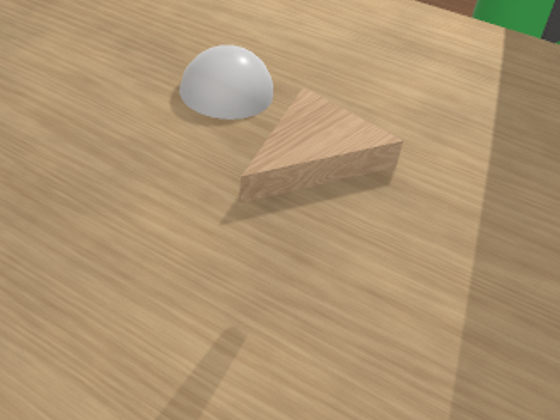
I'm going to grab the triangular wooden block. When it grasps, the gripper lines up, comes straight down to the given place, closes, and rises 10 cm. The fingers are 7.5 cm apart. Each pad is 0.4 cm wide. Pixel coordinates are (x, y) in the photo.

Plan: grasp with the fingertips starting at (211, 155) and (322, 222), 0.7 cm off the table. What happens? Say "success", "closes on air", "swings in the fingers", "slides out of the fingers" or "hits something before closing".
success
